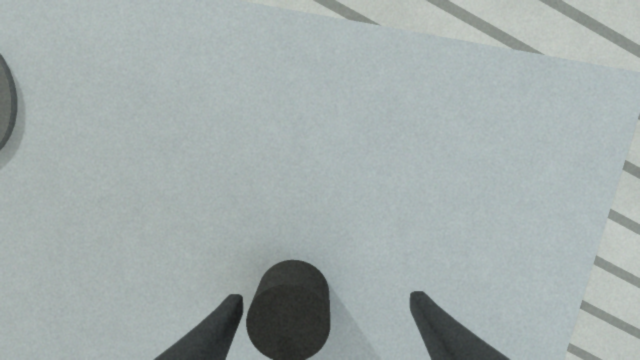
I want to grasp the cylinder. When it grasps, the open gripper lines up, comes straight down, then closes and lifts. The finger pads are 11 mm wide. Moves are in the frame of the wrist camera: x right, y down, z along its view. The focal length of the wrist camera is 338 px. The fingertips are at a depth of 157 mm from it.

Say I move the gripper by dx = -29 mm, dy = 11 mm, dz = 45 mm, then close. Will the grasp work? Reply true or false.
true

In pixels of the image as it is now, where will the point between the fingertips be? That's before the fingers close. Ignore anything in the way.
[276, 294]

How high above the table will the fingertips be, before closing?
7 mm
